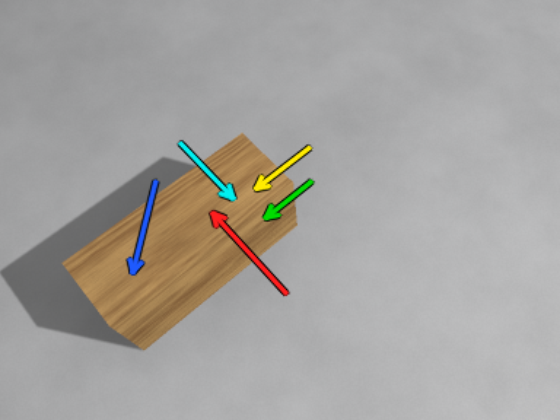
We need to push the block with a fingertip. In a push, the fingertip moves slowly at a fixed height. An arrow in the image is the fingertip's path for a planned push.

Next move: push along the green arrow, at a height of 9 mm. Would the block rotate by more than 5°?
No.
